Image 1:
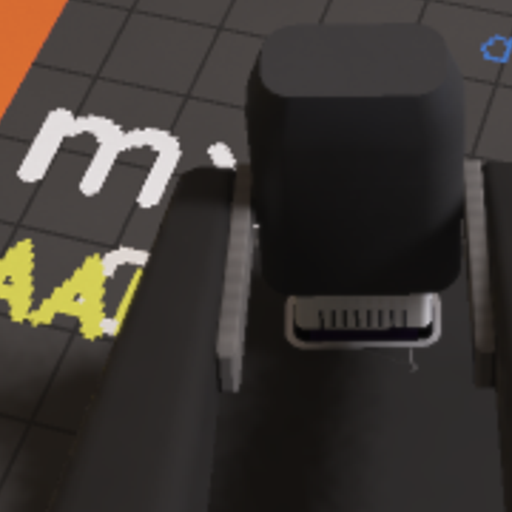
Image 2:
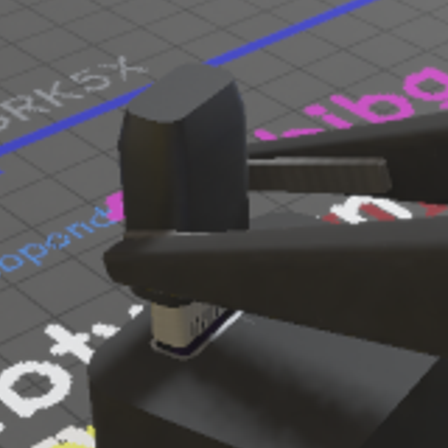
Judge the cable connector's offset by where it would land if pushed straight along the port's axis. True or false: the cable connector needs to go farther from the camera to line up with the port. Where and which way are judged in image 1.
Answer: False
